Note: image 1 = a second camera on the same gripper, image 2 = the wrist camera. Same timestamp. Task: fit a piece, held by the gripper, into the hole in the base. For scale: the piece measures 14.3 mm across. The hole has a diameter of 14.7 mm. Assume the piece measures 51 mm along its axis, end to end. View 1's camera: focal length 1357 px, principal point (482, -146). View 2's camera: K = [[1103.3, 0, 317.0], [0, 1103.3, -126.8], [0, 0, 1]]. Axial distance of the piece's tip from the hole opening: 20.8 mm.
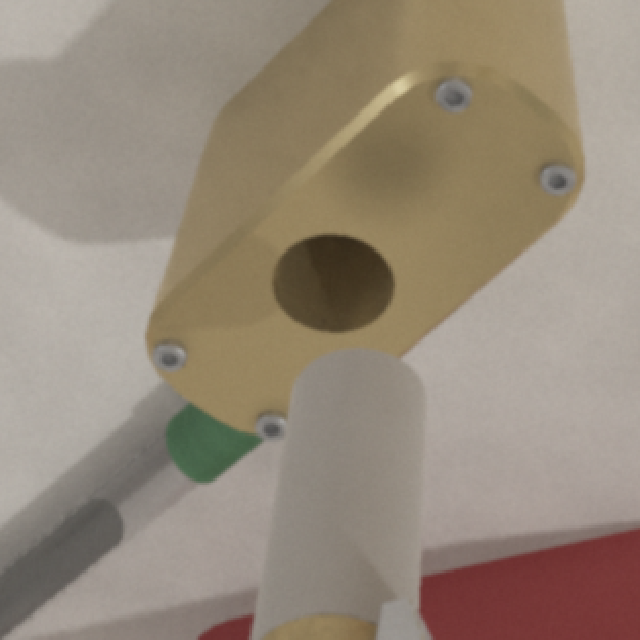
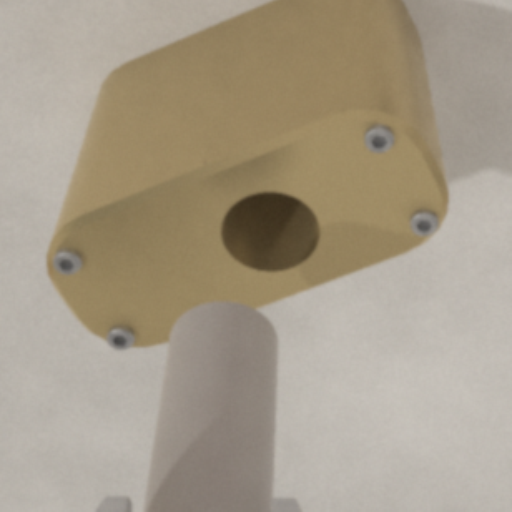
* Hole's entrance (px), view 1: (333, 284)
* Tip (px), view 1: (359, 398)
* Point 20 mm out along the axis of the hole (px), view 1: (315, 409)
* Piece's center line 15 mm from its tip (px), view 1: (347, 516)
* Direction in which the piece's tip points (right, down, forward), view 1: [-0.01, -0.37, 0.93]
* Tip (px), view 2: (224, 341)
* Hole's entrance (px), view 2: (270, 232)
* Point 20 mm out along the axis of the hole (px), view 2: (265, 335)
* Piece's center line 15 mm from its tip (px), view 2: (215, 438)
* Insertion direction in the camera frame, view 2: [-0.01, -0.37, 0.93]
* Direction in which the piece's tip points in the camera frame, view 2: [-0.01, -0.37, 0.93]
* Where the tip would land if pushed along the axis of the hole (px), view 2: (234, 234)
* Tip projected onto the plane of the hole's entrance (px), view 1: (373, 269)

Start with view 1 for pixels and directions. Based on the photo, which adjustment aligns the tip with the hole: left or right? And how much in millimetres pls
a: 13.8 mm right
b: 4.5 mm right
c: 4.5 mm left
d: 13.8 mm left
c

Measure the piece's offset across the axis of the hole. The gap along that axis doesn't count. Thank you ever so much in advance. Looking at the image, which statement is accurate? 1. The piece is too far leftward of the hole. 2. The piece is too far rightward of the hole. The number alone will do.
2

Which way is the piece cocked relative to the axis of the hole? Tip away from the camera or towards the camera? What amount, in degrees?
0°

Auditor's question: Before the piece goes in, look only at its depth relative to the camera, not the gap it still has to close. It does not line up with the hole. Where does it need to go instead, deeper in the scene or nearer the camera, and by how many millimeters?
Deeper in the scene, 2.9 mm

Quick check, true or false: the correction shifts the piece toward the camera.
False
